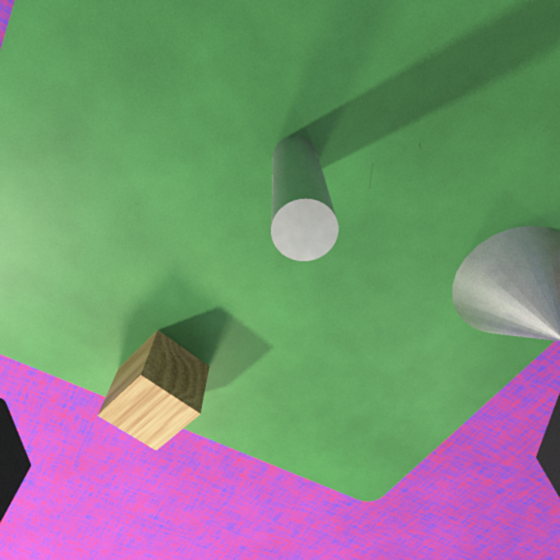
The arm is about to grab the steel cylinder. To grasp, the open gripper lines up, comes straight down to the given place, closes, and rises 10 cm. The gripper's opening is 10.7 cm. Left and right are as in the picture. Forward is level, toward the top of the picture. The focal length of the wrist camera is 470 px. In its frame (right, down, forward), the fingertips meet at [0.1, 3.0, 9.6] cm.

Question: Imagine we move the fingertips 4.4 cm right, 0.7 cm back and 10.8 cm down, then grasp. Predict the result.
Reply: A finger catches its edge, and pushes it aside.
